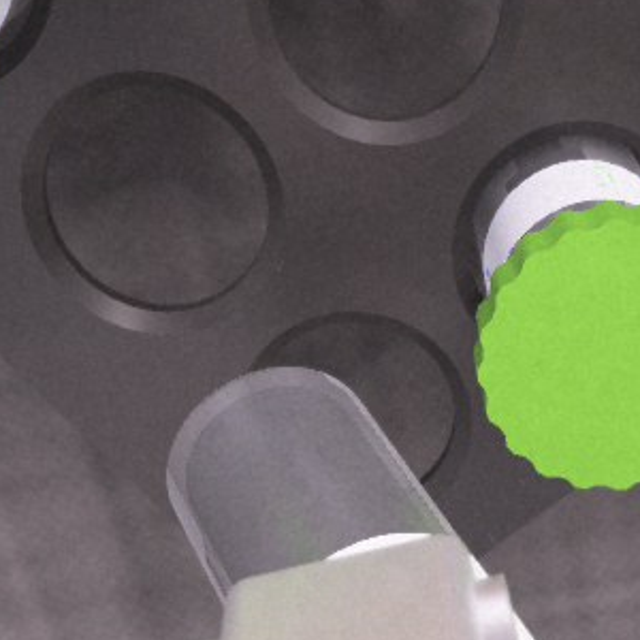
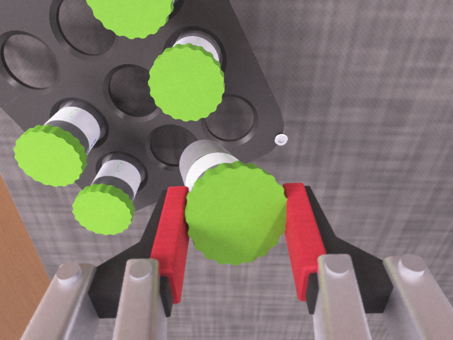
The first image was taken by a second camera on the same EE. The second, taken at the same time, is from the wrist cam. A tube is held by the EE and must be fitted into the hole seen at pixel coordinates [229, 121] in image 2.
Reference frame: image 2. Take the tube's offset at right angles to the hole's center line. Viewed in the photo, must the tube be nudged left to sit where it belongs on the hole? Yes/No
No
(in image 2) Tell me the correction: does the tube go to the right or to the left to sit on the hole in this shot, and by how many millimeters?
To the right, 10.7 millimeters
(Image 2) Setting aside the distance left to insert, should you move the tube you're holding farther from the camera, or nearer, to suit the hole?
Nearer
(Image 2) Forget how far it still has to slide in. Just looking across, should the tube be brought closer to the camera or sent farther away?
closer
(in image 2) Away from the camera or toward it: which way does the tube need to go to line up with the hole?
toward
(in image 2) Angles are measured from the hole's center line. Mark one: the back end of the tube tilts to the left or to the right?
right
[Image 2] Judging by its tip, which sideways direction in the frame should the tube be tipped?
Right
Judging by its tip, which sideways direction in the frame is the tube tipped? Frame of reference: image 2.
Left
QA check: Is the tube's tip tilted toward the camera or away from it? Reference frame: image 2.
The tip is tilted 20° away from the camera.
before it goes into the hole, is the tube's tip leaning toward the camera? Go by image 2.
no
